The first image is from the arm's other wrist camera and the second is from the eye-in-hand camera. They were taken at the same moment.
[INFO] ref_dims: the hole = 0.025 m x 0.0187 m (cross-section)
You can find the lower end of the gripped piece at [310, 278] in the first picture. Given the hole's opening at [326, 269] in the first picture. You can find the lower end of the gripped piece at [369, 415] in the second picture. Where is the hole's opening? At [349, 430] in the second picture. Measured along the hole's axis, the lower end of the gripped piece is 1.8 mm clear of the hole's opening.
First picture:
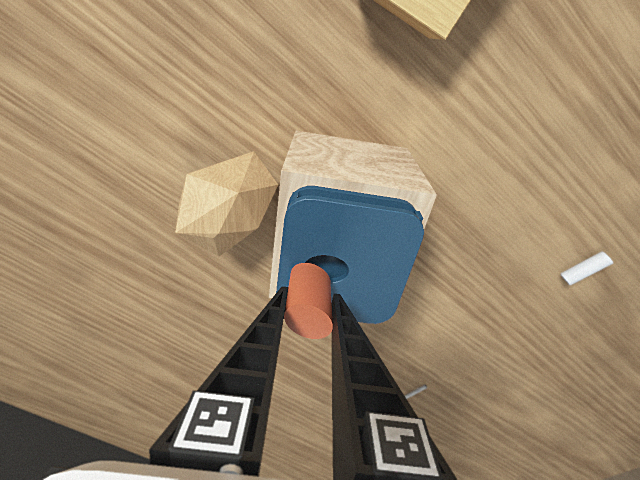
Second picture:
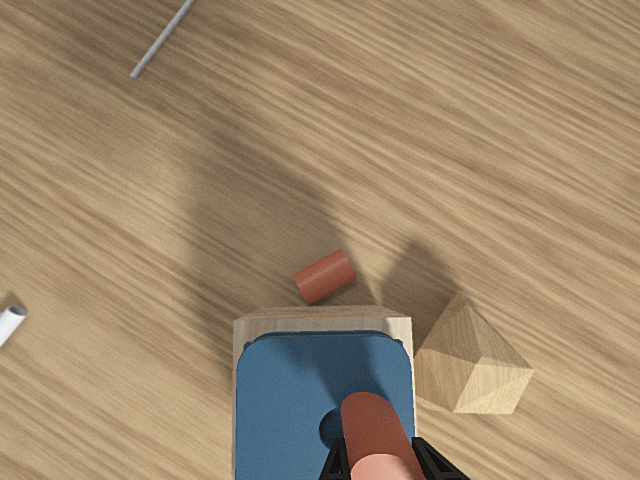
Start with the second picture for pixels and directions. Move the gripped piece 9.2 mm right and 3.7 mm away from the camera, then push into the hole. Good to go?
Not yet. That move goes the wrong way. Swing the gripped piece's back end 3° right and 7° toward the camera, pivoting on its tip. Turn it 24° counterclockwise, as seen from its back end. Shift the gripped piece 9.2 mm left and 3.7 mm away from the camera. Then push it straight in.

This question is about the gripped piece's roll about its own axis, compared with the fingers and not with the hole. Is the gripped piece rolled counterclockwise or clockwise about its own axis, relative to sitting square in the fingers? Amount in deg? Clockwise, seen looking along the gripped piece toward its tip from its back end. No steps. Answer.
Clockwise, 24°
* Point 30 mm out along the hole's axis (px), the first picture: [325, 307]
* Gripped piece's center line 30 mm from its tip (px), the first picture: [309, 311]
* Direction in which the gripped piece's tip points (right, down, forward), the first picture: [0.02, -0.41, 0.91]
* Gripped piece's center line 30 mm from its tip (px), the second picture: [384, 467]
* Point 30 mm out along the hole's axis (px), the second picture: [359, 472]
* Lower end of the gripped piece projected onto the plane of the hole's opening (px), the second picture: [368, 413]
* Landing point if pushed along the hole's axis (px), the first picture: [310, 276]

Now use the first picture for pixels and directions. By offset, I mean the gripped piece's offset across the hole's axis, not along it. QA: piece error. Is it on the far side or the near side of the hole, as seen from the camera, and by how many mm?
Far side, 5.3 mm
